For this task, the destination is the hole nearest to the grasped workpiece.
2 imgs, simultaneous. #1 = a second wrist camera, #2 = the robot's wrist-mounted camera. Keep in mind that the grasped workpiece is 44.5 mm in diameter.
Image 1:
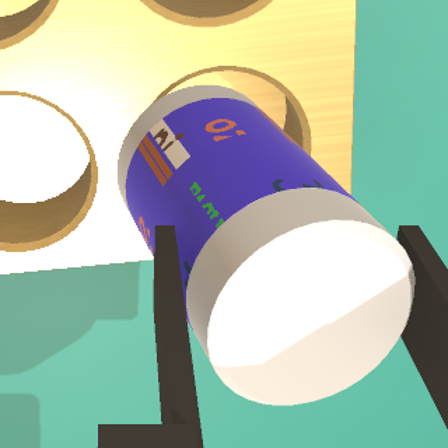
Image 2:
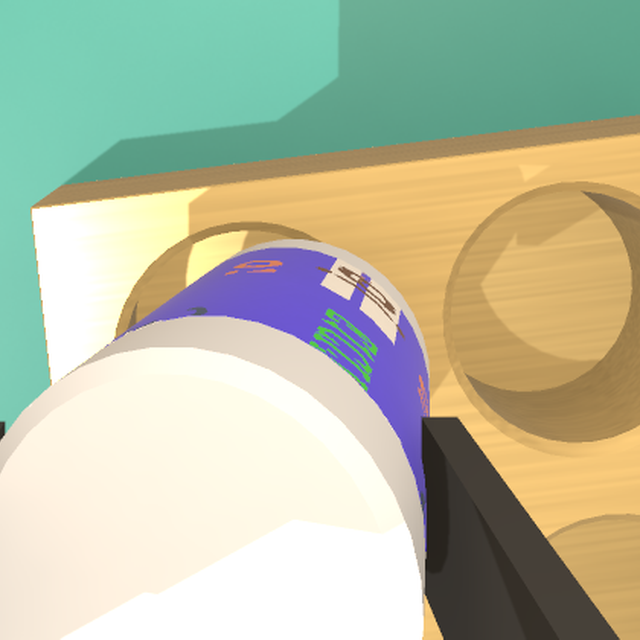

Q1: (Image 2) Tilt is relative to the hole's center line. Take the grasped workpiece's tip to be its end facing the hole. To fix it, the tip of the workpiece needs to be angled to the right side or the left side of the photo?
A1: It needs to be angled to the left side.

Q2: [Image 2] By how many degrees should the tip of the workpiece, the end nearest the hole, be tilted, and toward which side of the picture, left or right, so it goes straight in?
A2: 13° to the left

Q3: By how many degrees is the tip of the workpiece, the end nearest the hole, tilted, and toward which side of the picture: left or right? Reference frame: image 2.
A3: 13° to the right

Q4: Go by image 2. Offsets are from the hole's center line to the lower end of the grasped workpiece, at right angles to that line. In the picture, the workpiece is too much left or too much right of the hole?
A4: Too much right

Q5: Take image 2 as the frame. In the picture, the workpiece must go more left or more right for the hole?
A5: More left

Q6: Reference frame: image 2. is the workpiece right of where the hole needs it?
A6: yes

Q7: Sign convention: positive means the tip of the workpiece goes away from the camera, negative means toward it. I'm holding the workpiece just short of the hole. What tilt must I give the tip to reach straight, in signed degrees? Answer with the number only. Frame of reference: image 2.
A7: -5

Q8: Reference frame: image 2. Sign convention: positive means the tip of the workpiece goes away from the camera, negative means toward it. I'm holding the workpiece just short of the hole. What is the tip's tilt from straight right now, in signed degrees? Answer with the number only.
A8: 5

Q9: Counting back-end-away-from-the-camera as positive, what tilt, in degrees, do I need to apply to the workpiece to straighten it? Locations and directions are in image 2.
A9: 5 degrees
